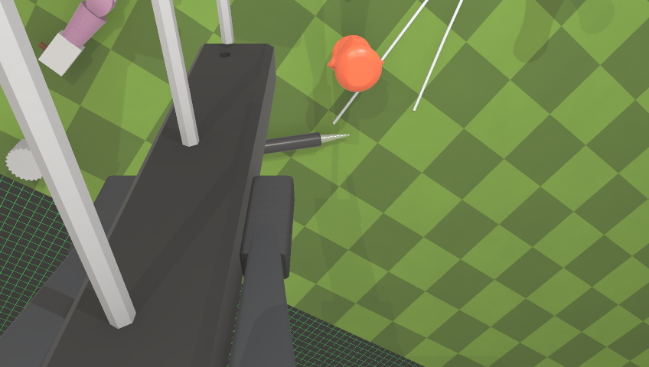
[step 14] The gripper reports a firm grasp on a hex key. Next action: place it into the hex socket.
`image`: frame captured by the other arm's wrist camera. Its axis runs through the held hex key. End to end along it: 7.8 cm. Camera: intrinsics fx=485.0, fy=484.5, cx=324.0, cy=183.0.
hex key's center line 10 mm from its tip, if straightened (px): (224, 15)
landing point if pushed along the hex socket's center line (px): (228, 46)
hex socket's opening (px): (224, 54)
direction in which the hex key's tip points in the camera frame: [0.00, 0.78, 0.62]
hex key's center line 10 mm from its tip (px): (224, 15)
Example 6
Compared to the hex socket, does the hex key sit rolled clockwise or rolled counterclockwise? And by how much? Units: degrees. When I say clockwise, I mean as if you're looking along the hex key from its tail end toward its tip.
Unclear from this view: somewhere between 28.0° clockwise and 9.0° counterclockwise. I'd look again from closer, or from another side.
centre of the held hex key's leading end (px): (228, 42)
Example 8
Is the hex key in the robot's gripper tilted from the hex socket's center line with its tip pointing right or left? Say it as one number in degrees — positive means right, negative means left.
0.0
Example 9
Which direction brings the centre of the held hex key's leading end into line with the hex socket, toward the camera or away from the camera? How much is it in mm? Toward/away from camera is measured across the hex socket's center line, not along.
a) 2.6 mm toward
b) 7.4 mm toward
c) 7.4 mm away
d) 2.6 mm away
b
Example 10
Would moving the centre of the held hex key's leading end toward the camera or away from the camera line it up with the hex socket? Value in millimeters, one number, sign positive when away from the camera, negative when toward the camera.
-7.4
